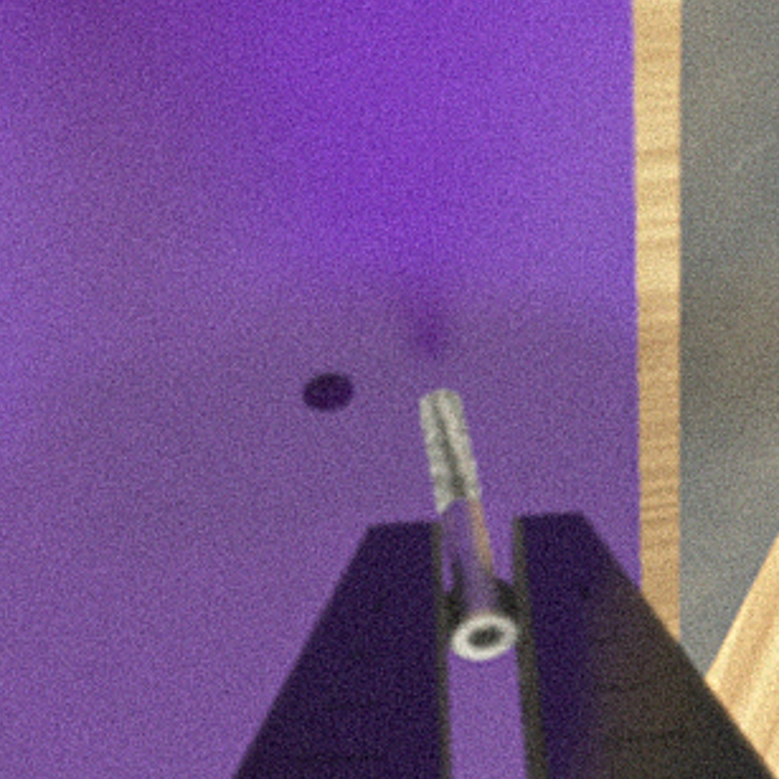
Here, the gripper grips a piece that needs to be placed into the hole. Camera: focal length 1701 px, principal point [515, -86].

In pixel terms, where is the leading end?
[440, 403]
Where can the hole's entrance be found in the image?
[328, 392]
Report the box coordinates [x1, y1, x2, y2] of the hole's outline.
[301, 372, 355, 412]
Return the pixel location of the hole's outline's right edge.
[355, 387]
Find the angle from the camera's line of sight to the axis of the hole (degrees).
45.0
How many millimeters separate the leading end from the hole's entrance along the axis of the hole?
2.9 mm
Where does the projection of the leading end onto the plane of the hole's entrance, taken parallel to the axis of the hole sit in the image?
[435, 375]
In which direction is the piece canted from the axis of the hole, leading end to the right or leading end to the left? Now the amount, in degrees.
1.0 deg left
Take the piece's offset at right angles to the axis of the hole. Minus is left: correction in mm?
-7.9 mm
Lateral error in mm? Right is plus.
7.9 mm
